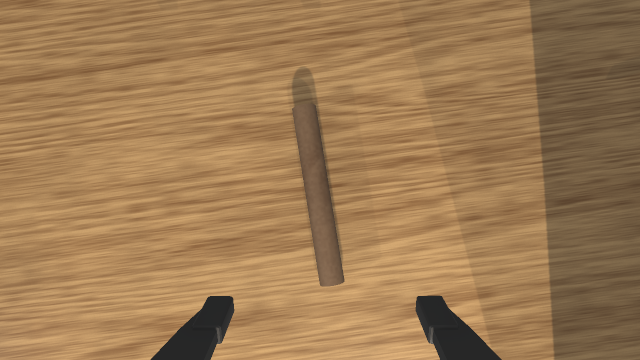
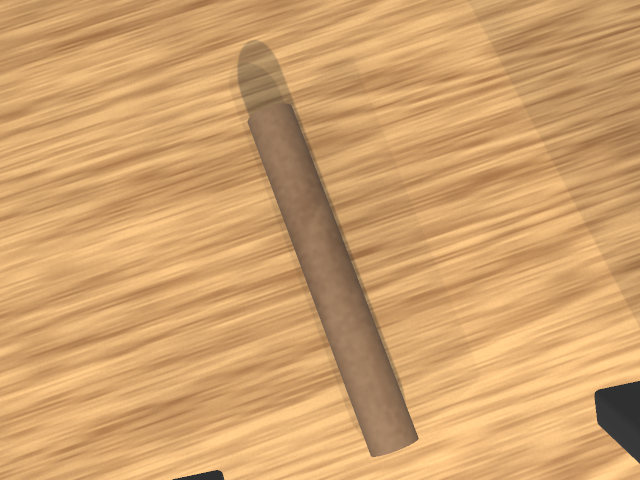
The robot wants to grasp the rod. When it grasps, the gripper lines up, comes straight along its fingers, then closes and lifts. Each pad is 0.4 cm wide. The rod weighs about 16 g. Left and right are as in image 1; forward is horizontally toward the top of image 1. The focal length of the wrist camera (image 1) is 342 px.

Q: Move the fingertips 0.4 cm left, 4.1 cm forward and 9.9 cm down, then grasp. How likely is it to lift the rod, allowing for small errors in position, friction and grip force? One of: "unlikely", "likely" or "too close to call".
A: too close to call
